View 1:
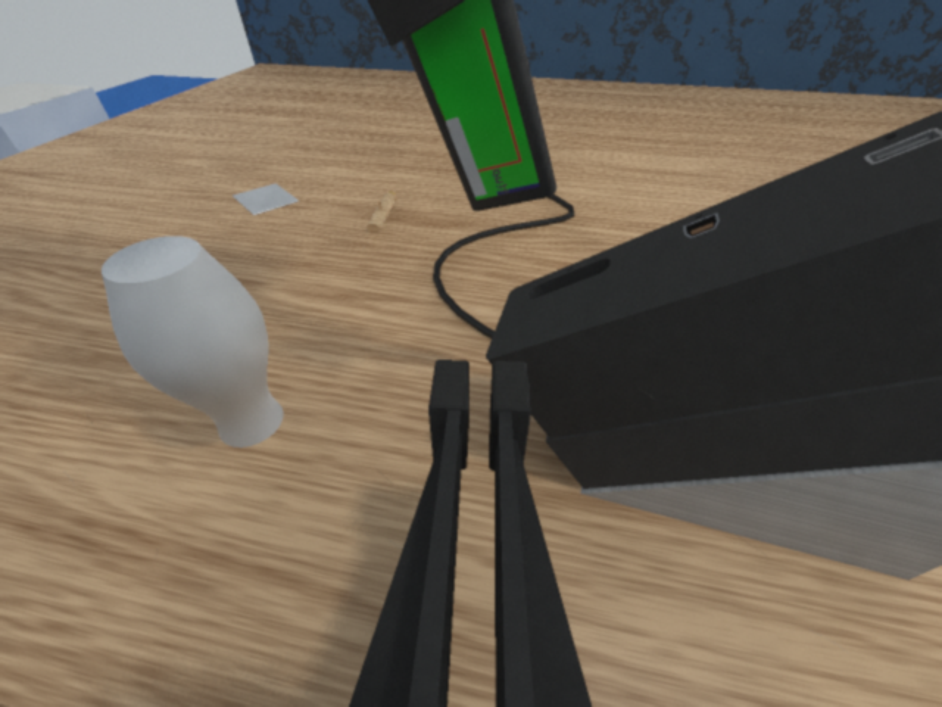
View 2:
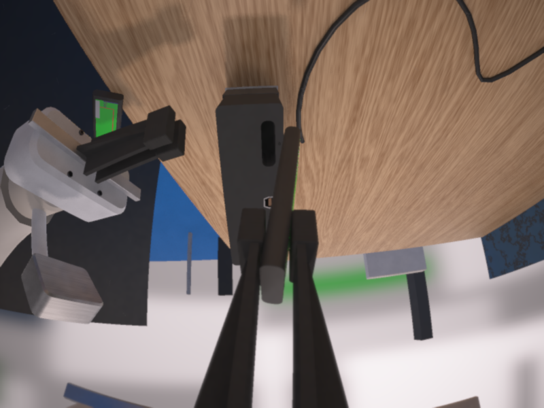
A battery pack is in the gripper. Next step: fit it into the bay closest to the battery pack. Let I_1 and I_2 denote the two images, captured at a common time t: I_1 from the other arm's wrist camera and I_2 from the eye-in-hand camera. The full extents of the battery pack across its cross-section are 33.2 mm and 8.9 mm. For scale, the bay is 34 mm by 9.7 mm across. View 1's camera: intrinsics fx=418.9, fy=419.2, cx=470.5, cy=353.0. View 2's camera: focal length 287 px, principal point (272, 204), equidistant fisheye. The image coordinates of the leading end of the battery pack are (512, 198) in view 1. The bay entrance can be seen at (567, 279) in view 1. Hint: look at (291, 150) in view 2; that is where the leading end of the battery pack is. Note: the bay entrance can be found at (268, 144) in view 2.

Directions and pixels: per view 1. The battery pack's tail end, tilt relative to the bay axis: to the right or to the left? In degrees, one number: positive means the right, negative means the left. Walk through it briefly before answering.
Leading end at (512, 198)
50 mm back along its center line: (464, 48)
If it were straight, that would be at (432, 64)
The difference has a component of 34.5 px to the right
At about 3.47 px/mm, that's 34.5 / 3.47 = 9.9 mm
Its tail end leans asin(9.9 / 50) = 11° that way, so its leading end points to the left
Answer: +11

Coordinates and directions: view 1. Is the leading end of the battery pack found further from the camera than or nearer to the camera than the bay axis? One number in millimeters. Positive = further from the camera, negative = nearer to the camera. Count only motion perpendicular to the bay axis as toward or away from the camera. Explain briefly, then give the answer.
View 1: leading end at (512, 198), bay at (567, 279)
View 2: leading end at (291, 150), bay at (268, 144)
Let g be the gap along the axis, d the offset away from view 1's camera, and s the offset to the right in view 1
s ≈ -1.8 mm
In view 1 it looks 36.7 mm out along the axis: 0.9 g + 0.44 d = 36.7
In view 2 it looks 13.0 mm across the axis (right is positive): 0.96 d + 0.3 s = 13.0
Solving: g = 33.9 mm, d = 14.1 mm
Answer: +14.1

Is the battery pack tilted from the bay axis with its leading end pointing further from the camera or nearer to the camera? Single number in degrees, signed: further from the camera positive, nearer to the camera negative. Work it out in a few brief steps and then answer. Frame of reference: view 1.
If it were straight, the battery pack would be seen about 77° from end-on
It's seen about 61° from end-on
Its tail end leans 77 - 61 = 16° nearer to the camera, so its leading end points further from the camera
Answer: +16

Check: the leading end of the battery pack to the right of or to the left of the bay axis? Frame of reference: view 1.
Left

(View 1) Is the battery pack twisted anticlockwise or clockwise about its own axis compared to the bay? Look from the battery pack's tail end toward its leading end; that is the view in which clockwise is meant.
Clockwise

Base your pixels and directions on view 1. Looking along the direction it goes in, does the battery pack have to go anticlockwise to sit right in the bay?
Yes
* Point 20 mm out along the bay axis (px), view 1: (541, 236)
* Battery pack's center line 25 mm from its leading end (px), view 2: (287, 178)
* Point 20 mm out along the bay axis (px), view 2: (269, 154)
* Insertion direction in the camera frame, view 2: [-0.05, -0.50, 0.86]
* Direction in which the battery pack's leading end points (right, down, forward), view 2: [0.13, -0.73, 0.67]
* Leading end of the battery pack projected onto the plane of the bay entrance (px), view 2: (286, 134)
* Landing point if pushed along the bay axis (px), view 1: (555, 268)

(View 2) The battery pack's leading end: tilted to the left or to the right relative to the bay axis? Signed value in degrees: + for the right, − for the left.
+14

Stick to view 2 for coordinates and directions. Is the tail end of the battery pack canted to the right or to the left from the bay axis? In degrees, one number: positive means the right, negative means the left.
-14

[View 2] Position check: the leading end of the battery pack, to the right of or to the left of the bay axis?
Right

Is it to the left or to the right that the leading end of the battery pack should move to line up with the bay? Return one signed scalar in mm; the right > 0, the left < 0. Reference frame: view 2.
-13.6

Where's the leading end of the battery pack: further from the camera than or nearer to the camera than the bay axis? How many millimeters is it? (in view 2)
Nearer, 4.5 mm

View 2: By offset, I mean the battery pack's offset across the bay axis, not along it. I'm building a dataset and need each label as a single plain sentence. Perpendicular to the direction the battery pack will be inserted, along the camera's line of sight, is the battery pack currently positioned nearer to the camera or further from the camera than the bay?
It is positioned nearer to the camera.
